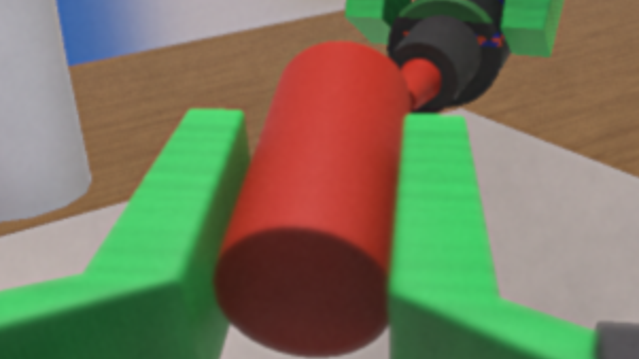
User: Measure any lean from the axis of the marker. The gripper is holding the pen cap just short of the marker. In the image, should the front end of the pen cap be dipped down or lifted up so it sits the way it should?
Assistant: down
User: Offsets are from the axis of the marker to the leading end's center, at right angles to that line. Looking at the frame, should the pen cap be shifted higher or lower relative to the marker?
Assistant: Lower
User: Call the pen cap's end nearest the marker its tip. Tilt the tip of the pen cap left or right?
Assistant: Right
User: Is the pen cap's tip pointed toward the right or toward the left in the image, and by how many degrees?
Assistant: Toward the left, 13°
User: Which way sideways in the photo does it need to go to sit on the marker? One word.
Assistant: right
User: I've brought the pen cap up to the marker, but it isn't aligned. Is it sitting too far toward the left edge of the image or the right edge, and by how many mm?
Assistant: The left edge, 5 mm
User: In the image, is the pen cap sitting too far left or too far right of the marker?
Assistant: Left
